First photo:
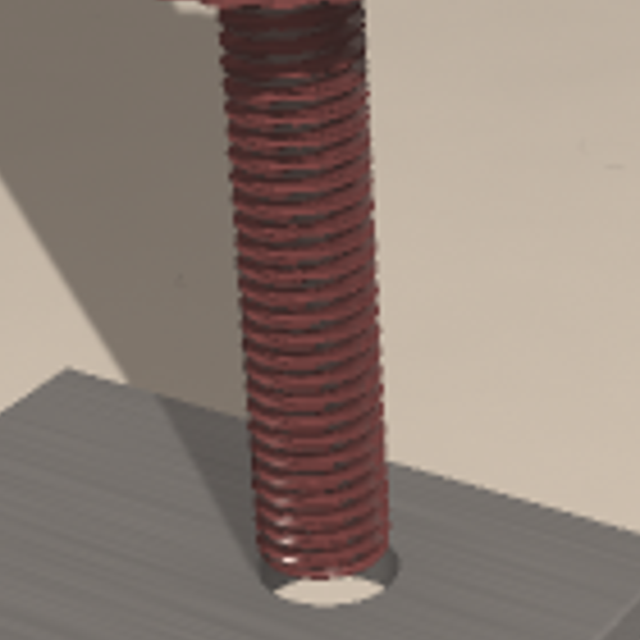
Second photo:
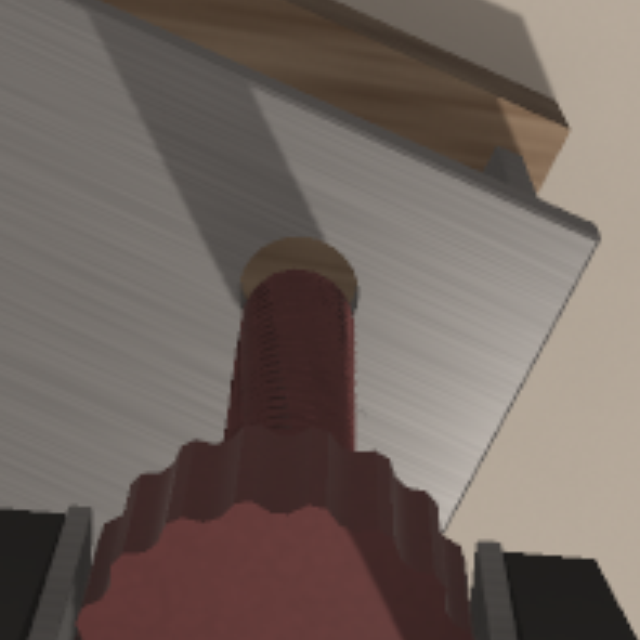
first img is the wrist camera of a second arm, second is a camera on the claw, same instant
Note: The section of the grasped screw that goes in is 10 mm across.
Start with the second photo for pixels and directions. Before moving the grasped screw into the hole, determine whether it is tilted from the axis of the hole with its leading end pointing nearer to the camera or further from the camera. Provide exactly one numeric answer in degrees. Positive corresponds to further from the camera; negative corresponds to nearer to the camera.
0

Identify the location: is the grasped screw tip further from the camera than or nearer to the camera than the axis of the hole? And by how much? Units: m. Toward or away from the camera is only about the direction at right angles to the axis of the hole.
0.0015 m further

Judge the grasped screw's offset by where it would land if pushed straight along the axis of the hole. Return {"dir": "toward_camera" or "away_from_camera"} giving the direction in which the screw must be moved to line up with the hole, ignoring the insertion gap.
{"dir": "toward_camera"}

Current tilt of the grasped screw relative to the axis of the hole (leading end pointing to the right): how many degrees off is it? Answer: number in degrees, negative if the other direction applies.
1

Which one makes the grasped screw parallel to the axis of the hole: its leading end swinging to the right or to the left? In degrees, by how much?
1 degree left
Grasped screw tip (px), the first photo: [324, 546]
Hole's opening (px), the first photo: [328, 565]
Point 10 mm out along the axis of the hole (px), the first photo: [324, 449]
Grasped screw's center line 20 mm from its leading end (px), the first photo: [308, 301]
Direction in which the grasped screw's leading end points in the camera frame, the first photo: [0.06, 0.83, 0.55]
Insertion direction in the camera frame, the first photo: [0.04, 0.83, 0.56]
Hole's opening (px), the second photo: [298, 293]
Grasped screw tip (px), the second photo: [297, 320]
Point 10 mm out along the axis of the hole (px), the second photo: [297, 337]
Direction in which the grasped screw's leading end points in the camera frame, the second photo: [0.07, -0.22, 0.97]
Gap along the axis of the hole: 0.0026 m
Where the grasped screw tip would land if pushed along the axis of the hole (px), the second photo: [298, 309]
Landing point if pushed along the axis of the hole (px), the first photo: [325, 576]
